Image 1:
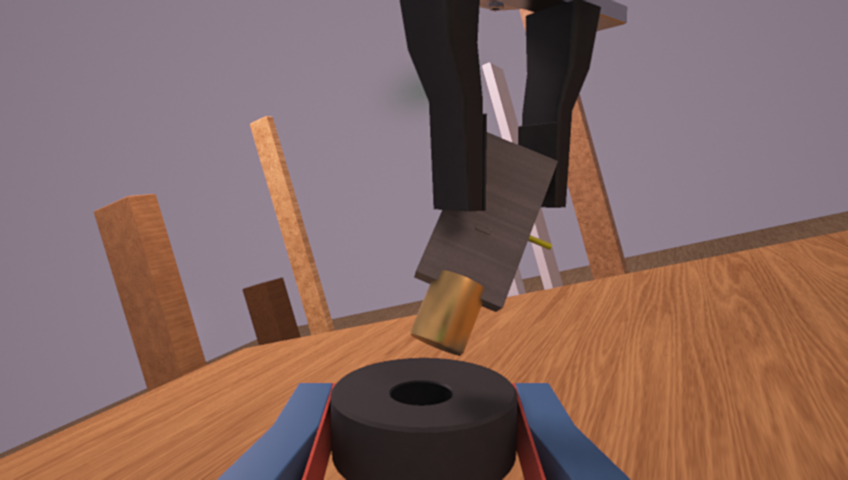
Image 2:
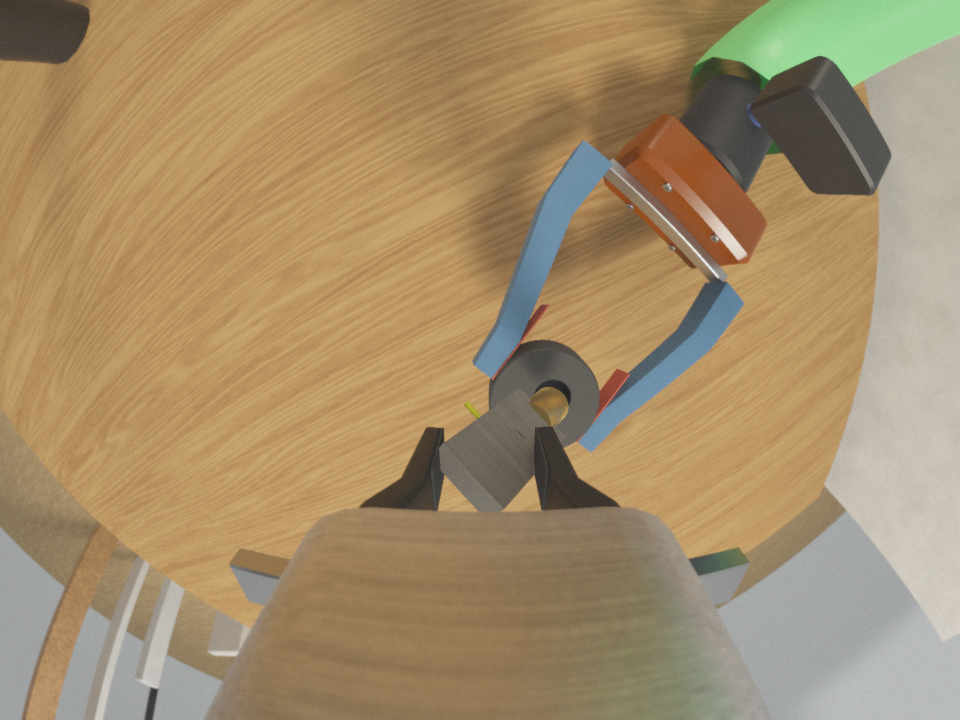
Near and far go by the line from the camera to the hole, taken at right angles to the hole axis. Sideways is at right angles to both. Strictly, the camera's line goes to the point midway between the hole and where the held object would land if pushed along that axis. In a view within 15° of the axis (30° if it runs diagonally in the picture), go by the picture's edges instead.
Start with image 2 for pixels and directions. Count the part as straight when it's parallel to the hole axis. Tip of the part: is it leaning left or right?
Right.

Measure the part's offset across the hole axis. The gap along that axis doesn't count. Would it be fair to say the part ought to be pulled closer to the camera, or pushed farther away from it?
pushed

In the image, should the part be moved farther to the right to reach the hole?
Yes

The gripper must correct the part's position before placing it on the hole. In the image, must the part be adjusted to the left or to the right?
To the right
